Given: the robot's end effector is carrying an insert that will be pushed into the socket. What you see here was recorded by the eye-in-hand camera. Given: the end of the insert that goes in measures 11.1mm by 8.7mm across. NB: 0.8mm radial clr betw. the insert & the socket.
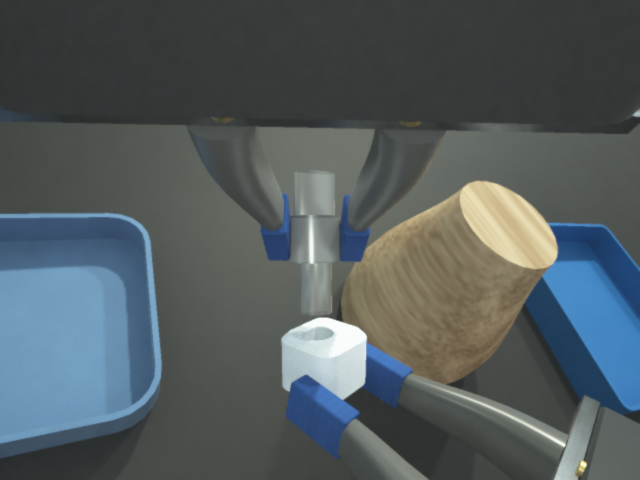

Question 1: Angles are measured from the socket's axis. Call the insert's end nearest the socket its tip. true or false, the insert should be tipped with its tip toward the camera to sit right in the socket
false
